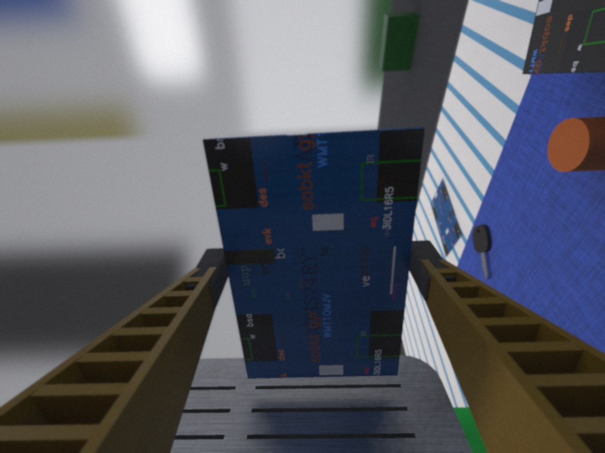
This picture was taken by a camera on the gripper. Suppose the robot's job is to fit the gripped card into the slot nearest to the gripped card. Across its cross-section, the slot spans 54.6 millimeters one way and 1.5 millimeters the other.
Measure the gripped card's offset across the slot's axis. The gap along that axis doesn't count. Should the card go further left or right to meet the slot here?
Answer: right
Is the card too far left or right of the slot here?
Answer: left
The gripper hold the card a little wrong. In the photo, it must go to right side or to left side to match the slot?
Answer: Right side
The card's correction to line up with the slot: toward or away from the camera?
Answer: Away
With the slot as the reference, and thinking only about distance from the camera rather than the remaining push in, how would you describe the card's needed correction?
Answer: Further from the camera
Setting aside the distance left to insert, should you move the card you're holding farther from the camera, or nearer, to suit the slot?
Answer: Farther
